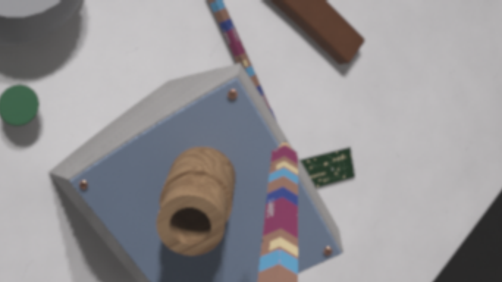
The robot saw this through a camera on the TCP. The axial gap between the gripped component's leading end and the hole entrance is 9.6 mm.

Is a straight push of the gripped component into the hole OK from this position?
Not yet. Tilt the gripped component's rear end 2 deg right, pivoting on its leading end. Shift the gripped component 32 mm left and 44 mm to the far side. Then slide it straight in.

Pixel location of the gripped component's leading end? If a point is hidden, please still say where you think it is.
[285, 142]

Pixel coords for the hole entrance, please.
[190, 225]

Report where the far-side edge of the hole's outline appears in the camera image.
[188, 244]

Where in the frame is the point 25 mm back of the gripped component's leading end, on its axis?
[283, 166]

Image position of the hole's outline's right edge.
[211, 228]

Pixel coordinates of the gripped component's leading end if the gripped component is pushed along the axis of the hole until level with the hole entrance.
[284, 134]

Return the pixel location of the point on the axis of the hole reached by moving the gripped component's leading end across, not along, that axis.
[187, 237]
